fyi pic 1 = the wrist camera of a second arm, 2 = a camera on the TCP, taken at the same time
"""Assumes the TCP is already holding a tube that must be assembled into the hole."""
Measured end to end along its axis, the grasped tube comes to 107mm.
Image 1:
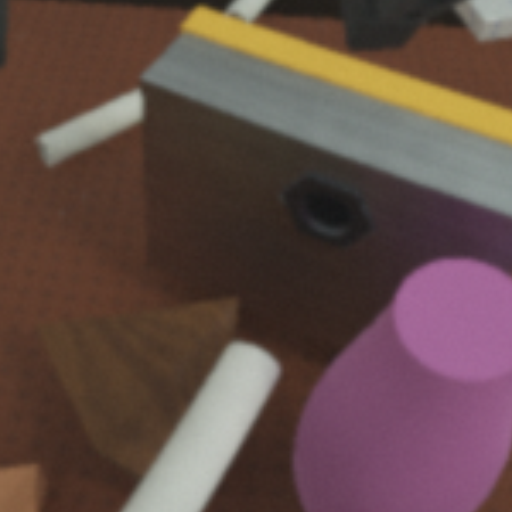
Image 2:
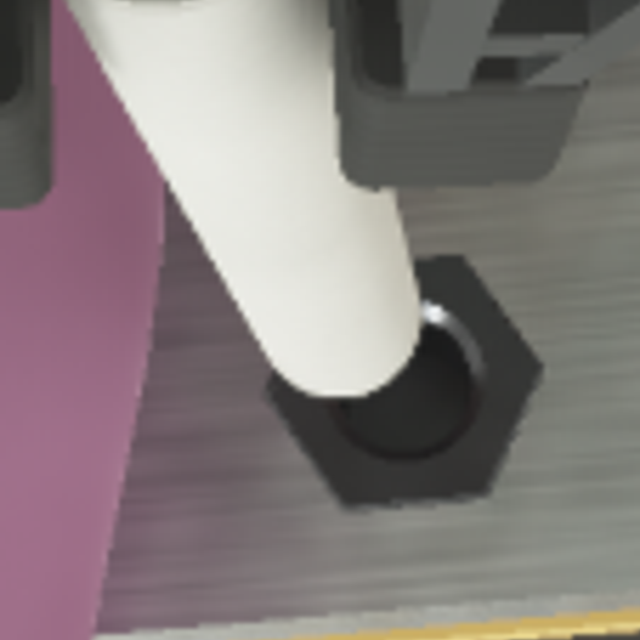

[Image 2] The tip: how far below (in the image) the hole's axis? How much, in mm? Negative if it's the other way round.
2.8
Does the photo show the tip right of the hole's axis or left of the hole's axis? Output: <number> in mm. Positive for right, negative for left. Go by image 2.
-3.3
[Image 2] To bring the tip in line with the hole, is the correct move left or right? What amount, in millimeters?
right, 3.3 mm
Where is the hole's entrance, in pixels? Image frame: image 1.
(325, 214)
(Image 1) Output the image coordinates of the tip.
(253, 361)
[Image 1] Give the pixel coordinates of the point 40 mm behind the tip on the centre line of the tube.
(167, 503)
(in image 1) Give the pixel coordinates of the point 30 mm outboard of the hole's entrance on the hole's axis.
(279, 294)
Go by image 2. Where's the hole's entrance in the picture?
(403, 380)
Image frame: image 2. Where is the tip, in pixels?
(339, 315)
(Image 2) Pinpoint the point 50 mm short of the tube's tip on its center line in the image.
(281, 170)
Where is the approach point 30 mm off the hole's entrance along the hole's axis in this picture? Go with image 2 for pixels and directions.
(390, 327)
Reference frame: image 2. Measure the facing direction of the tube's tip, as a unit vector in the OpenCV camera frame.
[0.09, 0.32, 0.94]
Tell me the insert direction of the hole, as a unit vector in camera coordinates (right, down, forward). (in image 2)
[0.08, 0.31, 0.95]
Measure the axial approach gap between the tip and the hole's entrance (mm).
51.8 mm
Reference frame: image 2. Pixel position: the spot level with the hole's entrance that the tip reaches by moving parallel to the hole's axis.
(370, 408)
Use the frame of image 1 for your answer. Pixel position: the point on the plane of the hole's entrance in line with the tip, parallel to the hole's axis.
(339, 212)
